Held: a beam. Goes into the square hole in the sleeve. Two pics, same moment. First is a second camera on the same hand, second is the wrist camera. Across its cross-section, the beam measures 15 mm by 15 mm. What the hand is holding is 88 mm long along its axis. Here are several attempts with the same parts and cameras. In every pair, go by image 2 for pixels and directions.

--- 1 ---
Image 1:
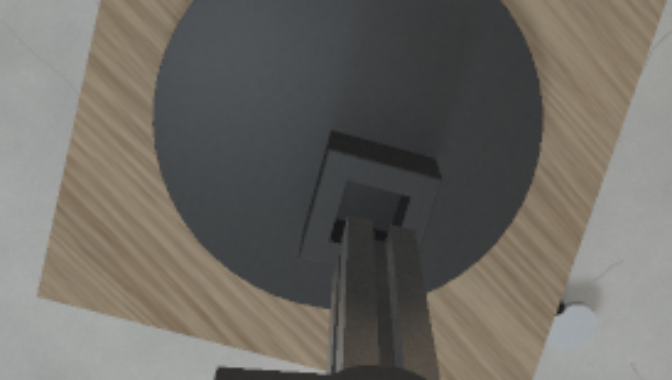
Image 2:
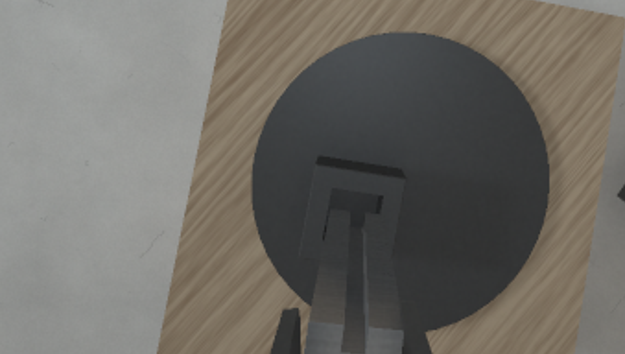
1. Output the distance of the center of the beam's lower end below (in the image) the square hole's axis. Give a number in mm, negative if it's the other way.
1
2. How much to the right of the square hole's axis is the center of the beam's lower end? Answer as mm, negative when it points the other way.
0
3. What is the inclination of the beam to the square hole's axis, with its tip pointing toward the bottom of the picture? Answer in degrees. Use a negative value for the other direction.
0
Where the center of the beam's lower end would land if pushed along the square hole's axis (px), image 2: (352, 219)

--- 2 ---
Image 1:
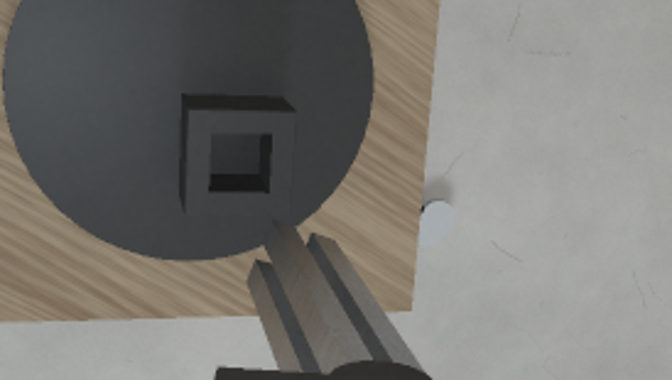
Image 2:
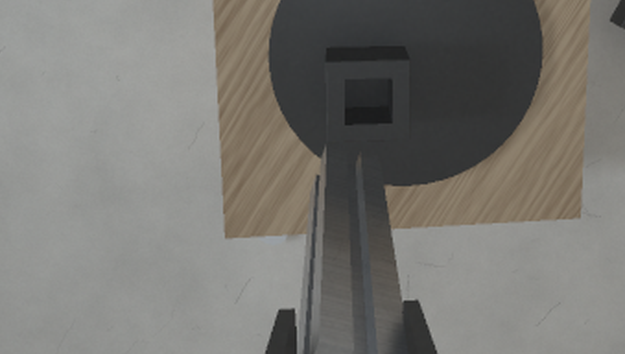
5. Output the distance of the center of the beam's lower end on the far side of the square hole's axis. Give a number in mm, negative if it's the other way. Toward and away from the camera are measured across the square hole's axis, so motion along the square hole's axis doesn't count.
4
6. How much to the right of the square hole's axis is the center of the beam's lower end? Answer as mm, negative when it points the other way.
-9
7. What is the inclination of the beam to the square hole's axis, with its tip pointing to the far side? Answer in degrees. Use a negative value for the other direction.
0
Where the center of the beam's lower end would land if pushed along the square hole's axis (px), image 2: (343, 115)

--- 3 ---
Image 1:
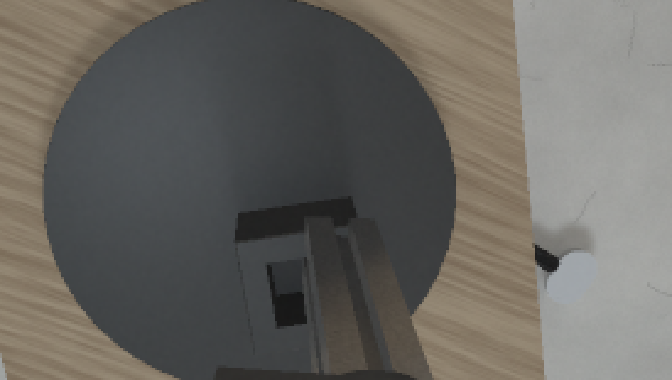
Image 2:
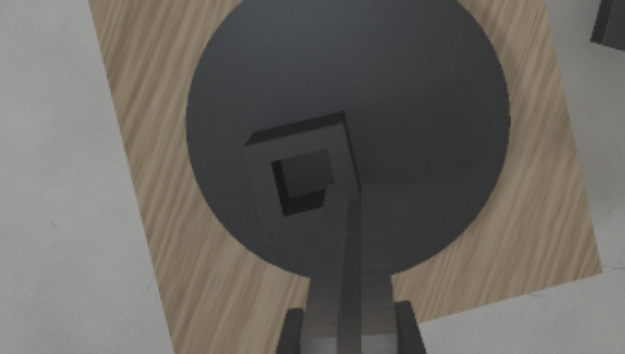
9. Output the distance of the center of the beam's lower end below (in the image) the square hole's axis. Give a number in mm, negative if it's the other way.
6
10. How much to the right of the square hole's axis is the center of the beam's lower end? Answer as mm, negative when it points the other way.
14
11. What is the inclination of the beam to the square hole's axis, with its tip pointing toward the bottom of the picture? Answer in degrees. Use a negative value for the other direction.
-1
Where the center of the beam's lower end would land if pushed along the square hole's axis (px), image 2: (354, 200)

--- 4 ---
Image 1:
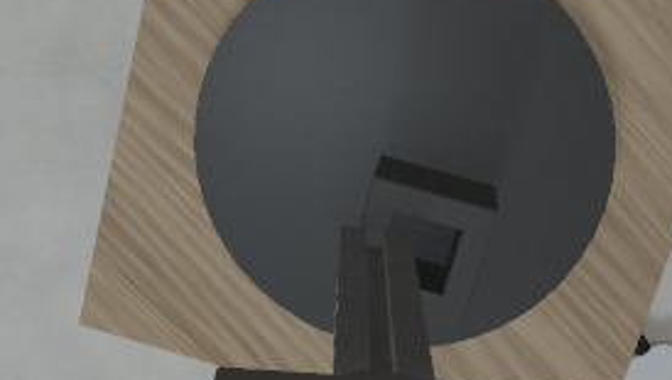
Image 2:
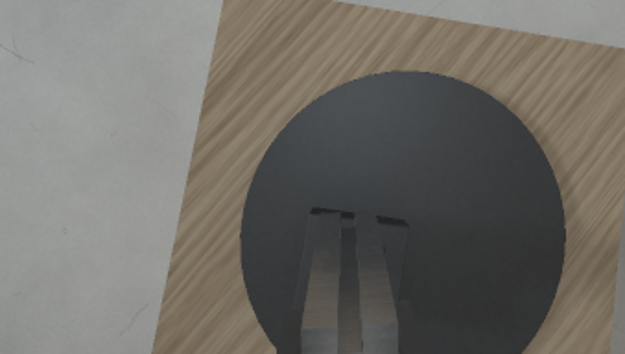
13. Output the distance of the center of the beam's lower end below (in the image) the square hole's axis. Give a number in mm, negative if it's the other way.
-10
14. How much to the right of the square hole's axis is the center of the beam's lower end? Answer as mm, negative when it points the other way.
-1
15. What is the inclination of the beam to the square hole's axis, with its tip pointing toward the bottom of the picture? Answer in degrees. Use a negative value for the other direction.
-6
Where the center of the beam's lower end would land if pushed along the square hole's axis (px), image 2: (348, 237)
